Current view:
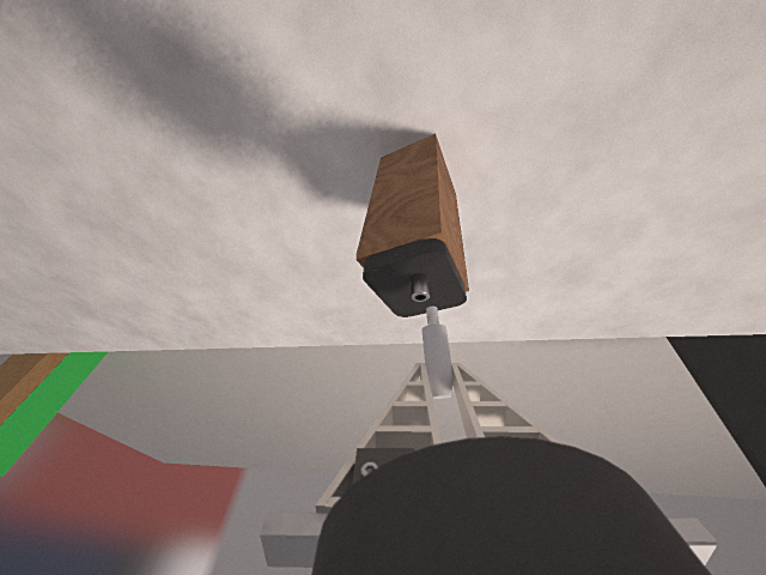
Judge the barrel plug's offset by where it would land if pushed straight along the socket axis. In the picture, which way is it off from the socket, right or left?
right
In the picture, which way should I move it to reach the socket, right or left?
left
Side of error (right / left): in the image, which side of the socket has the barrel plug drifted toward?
Right
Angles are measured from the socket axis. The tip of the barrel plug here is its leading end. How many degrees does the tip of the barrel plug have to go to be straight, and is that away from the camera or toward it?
6°, away from the camera
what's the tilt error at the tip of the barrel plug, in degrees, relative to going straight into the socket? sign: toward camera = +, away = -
+6°
